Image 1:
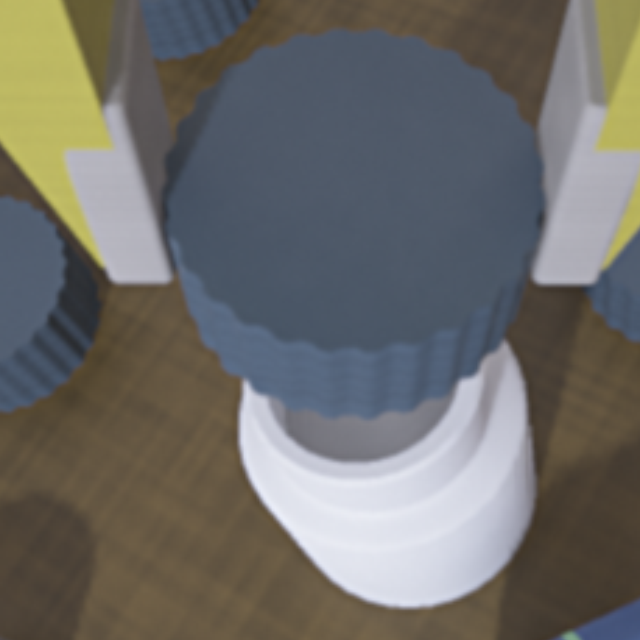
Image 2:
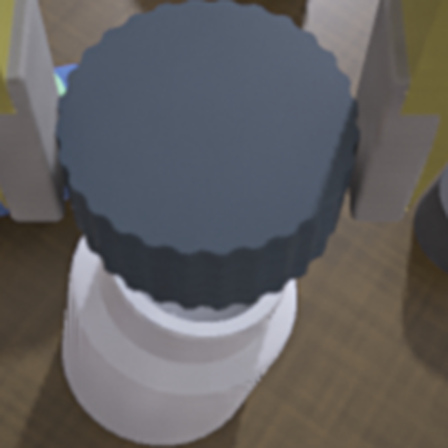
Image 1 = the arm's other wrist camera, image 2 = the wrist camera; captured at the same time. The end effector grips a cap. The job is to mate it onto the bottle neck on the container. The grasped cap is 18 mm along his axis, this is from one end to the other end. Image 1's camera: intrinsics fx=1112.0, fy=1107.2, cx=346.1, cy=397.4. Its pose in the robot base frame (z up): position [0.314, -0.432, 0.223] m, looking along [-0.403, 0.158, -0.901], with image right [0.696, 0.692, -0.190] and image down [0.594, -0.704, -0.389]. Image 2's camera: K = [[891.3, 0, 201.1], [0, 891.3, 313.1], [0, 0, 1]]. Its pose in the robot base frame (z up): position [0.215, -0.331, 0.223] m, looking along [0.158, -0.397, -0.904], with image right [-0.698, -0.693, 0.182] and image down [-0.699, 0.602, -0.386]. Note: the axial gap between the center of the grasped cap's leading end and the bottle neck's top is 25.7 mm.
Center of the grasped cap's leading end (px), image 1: x=353, y=264
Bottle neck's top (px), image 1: x=361, y=369
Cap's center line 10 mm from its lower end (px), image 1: x=353, y=220
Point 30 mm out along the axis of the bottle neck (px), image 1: x=316, y=266
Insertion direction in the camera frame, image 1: [0.19, 0.39, 0.90]
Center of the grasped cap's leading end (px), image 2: x=207, y=187
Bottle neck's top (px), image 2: x=200, y=250
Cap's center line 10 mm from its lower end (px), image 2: x=207, y=151
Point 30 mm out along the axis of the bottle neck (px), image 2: x=236, y=161
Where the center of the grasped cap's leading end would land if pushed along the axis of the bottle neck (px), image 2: x=180, y=260
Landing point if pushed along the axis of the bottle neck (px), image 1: x=386, y=352
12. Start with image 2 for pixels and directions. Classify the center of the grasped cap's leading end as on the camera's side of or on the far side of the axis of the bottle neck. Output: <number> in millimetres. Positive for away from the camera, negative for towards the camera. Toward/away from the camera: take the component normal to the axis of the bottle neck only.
-3.5
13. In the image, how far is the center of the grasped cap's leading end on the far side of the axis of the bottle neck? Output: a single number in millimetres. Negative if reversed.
-3.5
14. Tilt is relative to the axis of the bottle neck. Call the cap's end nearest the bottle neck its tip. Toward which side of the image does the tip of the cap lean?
Right
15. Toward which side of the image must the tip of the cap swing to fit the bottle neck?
Left
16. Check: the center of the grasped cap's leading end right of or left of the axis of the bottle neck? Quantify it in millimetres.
2.7 mm left
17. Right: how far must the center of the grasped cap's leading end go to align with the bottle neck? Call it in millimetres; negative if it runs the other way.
2.7
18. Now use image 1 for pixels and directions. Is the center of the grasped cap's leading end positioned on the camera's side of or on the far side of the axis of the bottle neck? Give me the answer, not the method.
Far side
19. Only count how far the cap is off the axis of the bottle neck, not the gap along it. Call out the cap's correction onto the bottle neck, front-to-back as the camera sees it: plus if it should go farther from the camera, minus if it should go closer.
-1.1 mm
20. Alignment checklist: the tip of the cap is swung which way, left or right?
left
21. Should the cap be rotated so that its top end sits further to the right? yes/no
no
